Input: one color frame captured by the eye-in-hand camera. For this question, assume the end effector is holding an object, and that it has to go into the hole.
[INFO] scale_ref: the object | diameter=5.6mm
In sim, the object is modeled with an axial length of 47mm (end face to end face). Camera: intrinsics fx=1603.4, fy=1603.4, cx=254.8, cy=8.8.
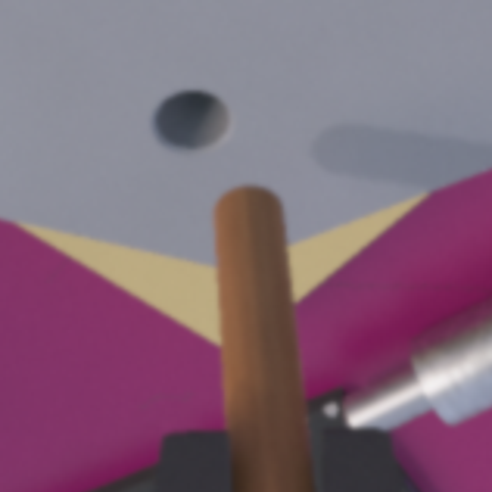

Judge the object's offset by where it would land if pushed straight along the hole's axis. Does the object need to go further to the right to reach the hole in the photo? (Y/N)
N
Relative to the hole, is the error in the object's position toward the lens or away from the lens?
Away from the lens
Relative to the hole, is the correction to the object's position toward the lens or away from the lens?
Toward the lens
